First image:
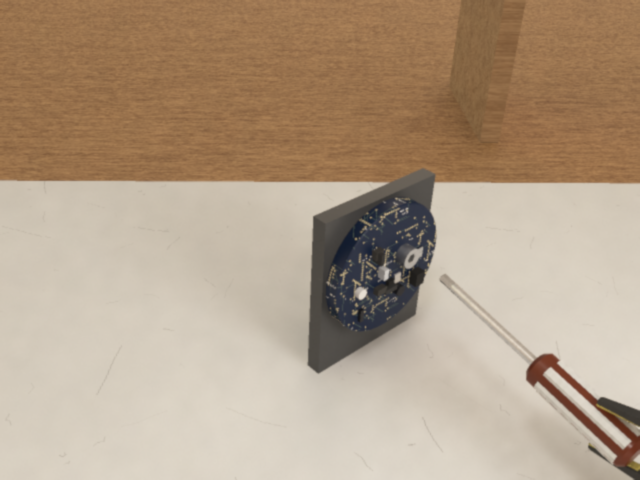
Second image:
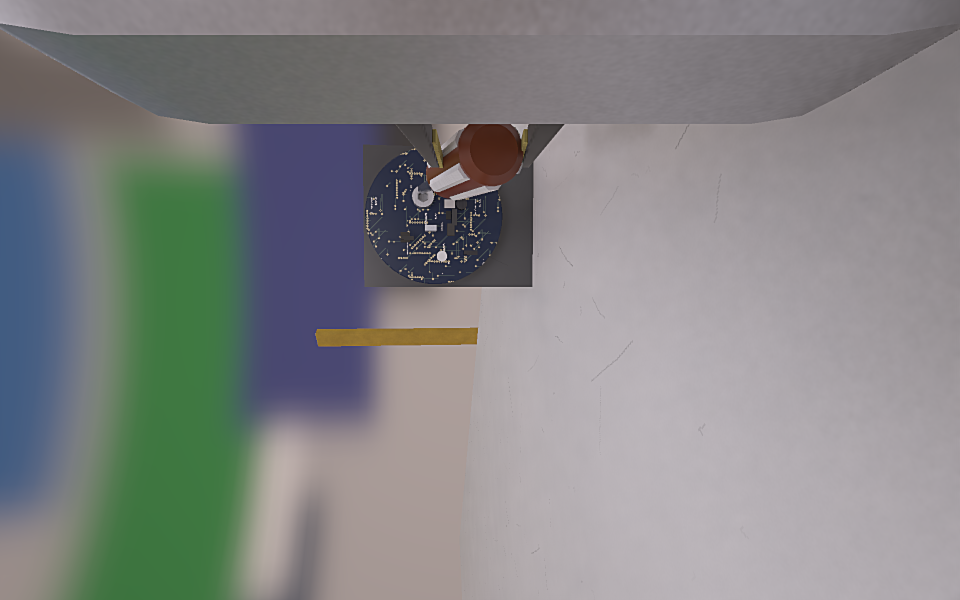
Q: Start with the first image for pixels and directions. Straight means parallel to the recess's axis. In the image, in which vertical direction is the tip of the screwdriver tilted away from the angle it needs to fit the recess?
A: Up
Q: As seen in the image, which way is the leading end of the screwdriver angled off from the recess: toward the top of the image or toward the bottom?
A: top
